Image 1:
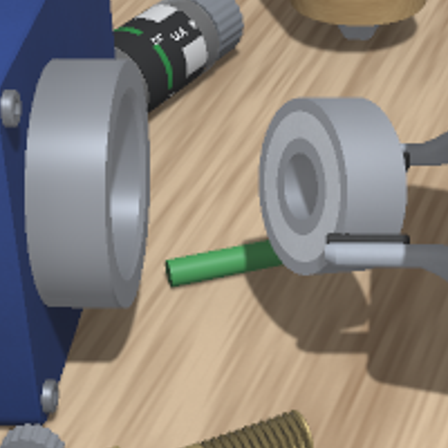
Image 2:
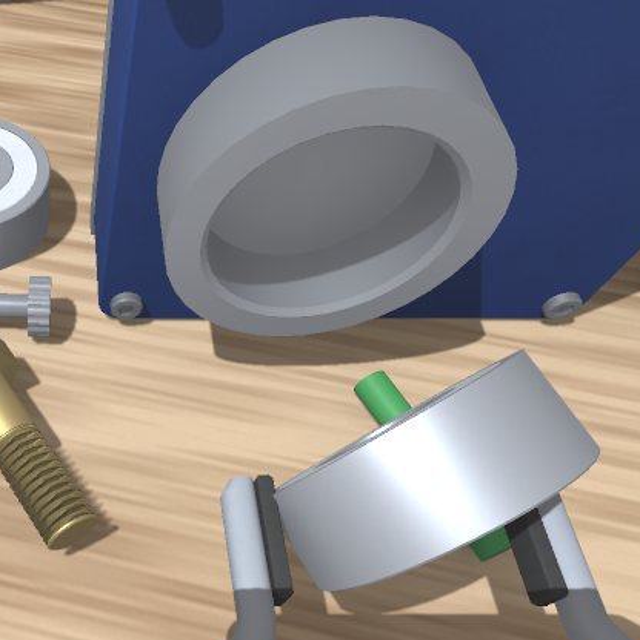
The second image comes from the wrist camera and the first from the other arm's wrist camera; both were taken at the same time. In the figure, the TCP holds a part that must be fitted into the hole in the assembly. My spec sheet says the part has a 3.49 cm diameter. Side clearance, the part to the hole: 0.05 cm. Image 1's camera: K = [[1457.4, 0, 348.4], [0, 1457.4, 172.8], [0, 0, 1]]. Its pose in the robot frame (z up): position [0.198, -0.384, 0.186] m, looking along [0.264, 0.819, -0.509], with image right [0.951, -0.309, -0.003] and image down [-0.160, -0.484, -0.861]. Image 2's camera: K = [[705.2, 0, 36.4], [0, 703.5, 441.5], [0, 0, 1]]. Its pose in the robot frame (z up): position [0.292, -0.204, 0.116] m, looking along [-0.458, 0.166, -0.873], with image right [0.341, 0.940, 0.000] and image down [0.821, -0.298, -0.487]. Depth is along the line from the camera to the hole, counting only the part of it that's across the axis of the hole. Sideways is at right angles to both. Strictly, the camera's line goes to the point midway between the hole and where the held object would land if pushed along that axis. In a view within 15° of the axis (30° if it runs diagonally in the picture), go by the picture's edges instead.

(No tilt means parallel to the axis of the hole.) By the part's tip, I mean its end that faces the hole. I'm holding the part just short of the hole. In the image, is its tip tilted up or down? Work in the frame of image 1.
Down
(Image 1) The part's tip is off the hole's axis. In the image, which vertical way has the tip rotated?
Down
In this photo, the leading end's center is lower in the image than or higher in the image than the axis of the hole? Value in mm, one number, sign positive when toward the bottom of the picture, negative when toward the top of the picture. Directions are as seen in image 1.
0.0
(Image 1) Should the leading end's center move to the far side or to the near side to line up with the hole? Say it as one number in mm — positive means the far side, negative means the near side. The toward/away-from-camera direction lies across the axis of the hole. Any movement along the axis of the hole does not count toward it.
0.0
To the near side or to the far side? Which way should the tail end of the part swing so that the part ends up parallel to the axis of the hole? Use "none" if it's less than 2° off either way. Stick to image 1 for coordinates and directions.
near side
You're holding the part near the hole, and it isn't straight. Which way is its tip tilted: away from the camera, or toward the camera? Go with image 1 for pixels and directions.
toward
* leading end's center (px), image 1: (300, 186)
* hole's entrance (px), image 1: (129, 183)
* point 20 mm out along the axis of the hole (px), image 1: (230, 185)
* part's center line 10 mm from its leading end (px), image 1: (344, 184)
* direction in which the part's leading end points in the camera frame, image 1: [-0.85, 0.03, -0.53]
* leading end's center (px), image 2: (382, 429)
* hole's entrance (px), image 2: (328, 236)
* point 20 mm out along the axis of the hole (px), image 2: (358, 342)
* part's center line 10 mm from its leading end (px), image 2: (429, 496)
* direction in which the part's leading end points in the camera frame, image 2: [-0.50, -0.84, 0.19]
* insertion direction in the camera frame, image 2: [0.00, -0.87, 0.49]
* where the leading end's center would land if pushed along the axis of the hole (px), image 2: (328, 236)
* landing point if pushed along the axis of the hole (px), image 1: (129, 183)
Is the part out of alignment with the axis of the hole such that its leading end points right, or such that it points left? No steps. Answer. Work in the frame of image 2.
left
